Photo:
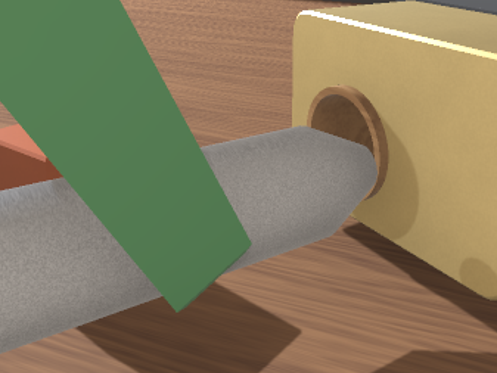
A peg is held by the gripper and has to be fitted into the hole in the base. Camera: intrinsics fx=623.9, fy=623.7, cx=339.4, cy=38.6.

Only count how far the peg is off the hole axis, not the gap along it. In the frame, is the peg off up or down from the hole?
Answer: down

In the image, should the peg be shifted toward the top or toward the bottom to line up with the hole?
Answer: Toward the top

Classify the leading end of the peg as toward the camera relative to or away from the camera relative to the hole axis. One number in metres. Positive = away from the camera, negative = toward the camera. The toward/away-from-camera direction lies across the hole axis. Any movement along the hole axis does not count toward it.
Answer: -0.0149

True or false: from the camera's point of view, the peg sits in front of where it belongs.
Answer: True

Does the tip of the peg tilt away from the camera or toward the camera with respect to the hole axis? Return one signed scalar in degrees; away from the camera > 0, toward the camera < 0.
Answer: -1.2

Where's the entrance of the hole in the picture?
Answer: (340, 144)

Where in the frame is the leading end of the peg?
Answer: (362, 166)

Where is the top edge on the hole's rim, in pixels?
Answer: (327, 95)

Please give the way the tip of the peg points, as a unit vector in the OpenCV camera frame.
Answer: [0.80, -0.10, 0.59]

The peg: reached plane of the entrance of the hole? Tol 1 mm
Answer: No

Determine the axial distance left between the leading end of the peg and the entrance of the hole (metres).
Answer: 0.0057 m

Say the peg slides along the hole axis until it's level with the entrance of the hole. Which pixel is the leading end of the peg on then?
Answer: (378, 161)

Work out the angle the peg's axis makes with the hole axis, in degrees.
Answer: 1.4°
